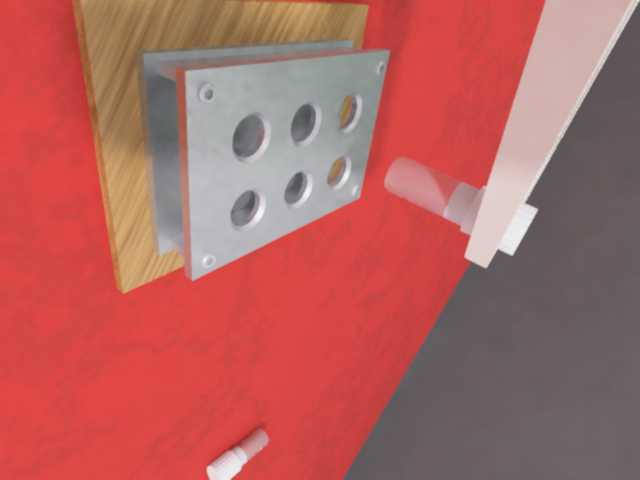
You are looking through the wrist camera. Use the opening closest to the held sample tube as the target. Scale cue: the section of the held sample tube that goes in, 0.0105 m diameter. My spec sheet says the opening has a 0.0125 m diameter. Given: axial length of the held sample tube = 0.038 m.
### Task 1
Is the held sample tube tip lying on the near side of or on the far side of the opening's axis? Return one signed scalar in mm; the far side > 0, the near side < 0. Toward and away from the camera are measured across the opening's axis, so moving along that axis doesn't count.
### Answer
-0.7
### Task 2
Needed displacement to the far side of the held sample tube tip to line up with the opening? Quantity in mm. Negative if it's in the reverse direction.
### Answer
0.7
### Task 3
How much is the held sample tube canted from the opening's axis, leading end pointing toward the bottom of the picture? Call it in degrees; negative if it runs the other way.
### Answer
-1
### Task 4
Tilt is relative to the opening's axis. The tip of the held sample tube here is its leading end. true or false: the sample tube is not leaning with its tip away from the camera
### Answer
true
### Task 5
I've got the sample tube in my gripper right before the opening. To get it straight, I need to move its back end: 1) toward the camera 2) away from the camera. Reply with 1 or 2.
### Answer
1
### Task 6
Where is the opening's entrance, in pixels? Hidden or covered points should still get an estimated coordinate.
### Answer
[306, 124]
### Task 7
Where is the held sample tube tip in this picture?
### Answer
[392, 172]
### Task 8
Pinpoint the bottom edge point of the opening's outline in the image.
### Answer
[299, 142]
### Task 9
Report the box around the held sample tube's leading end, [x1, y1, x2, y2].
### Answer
[384, 157, 401, 187]
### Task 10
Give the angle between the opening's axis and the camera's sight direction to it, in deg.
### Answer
53
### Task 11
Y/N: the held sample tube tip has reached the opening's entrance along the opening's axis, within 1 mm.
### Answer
No
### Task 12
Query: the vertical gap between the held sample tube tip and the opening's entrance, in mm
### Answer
35.1
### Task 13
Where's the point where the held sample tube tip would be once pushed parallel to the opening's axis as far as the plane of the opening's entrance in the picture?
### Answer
[301, 133]
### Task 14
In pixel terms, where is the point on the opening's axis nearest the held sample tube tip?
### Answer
[398, 162]
